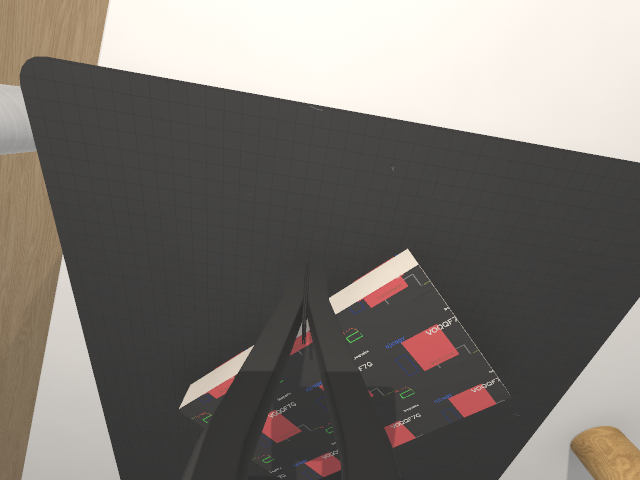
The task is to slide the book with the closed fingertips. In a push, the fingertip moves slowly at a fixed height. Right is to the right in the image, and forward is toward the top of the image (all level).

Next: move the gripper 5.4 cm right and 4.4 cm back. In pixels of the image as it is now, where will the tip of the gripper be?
(394, 332)

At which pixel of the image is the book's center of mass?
(341, 390)

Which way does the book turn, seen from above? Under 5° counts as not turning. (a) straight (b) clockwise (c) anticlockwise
b

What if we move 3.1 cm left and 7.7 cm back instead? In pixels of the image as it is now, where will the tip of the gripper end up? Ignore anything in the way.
(264, 369)

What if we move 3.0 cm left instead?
(256, 272)
